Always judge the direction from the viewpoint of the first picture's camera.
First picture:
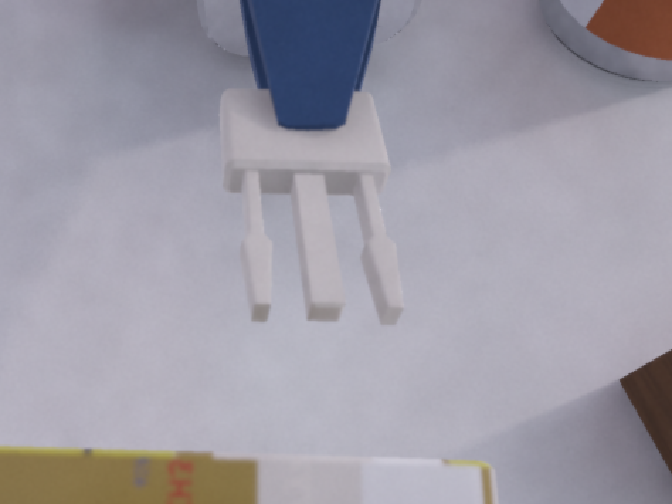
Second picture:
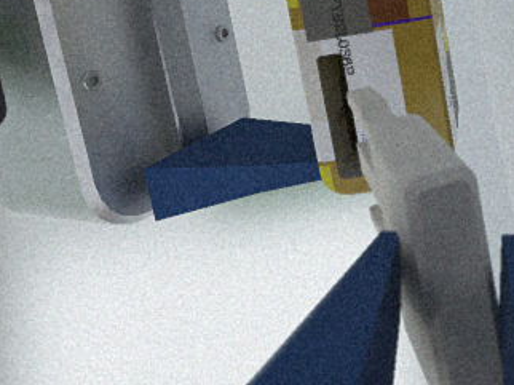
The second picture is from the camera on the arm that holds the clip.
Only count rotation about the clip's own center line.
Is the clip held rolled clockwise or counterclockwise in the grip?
clockwise
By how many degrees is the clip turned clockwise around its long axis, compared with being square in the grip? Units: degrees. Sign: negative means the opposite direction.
11
